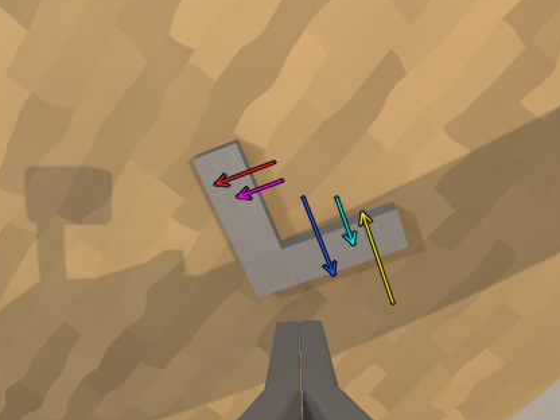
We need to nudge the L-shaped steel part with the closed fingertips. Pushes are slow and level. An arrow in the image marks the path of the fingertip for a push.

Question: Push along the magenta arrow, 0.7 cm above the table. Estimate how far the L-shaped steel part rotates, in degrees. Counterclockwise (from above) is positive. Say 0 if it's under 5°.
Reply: 18
